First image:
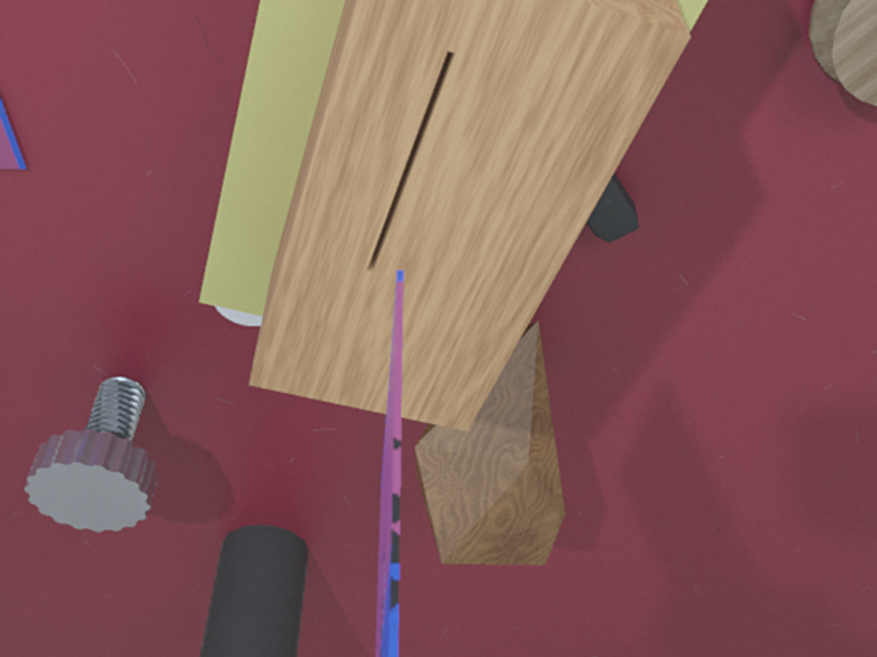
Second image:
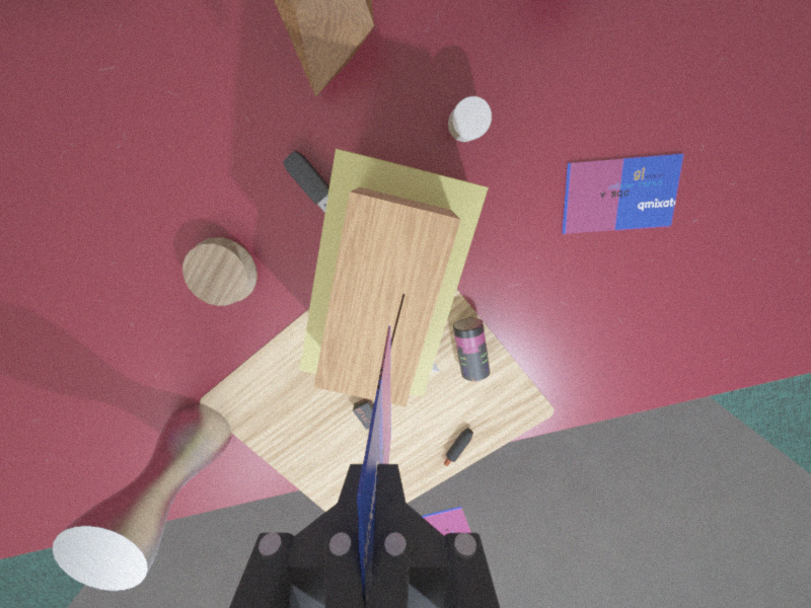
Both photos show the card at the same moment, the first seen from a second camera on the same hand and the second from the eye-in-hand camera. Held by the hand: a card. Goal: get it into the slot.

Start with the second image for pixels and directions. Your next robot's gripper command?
Swing the card's back end 2° away from the camera, pivoting on its tip. Roll it 13° clockwise, as seen from its back end. Shift the card 4.0 mm away from the camera. Then slide it straight in.
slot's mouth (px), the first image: (406, 172)
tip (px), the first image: (390, 392)
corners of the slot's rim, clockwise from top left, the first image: (445, 55), (453, 57), (373, 269), (367, 267)
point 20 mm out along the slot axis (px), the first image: (403, 237)
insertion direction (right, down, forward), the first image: [0.00, -0.70, 0.71]
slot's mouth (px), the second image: (392, 338)
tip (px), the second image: (389, 384)
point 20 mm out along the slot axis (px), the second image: (391, 355)
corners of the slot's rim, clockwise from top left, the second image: (402, 295), (404, 295), (383, 377), (381, 376)
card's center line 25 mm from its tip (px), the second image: (385, 419)
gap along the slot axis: 53.7 mm
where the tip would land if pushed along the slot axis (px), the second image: (393, 331)
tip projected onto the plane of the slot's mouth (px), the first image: (401, 188)

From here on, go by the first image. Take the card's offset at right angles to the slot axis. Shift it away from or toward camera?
Toward
